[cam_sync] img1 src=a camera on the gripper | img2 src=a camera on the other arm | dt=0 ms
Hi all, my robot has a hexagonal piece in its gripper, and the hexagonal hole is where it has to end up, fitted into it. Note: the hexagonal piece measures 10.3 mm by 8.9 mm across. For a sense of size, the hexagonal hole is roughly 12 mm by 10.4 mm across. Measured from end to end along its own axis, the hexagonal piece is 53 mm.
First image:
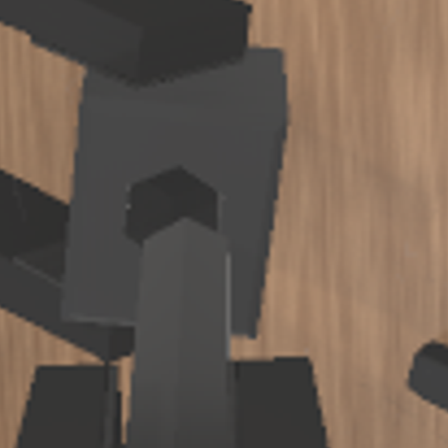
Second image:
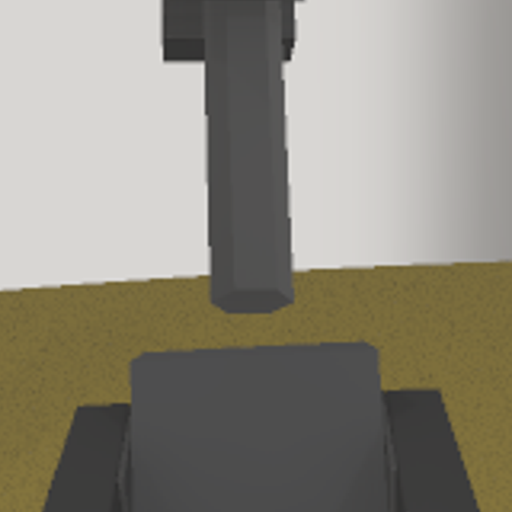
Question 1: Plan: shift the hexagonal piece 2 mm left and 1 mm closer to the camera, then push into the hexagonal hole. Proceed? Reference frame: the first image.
No. Turn the hexagonal piece 8 degrees clockwise, as seen from its tail end. Then make that move, and slide it straight in.
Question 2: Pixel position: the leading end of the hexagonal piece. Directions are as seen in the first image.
(187, 260)
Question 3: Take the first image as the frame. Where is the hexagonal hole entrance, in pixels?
(173, 215)
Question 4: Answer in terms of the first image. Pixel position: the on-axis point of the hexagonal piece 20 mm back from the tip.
(183, 351)
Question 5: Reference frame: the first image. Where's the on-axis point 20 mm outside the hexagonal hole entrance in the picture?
(168, 297)
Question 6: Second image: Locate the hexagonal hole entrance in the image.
(246, 371)
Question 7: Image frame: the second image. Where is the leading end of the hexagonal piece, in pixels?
(252, 302)
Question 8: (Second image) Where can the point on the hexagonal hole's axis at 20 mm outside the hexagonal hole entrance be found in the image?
(241, 217)
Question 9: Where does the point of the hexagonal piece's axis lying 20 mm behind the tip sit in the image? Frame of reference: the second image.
(247, 155)
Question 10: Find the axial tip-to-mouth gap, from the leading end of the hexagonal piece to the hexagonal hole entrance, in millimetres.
9
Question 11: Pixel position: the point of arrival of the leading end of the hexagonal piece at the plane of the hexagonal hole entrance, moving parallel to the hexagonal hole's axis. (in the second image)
(255, 375)
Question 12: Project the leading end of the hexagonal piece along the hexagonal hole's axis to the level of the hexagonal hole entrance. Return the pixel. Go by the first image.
(189, 224)
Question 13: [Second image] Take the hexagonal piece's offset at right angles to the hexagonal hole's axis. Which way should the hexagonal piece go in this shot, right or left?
It should go left.
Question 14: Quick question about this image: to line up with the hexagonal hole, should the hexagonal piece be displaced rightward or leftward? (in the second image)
It should be displaced leftward.
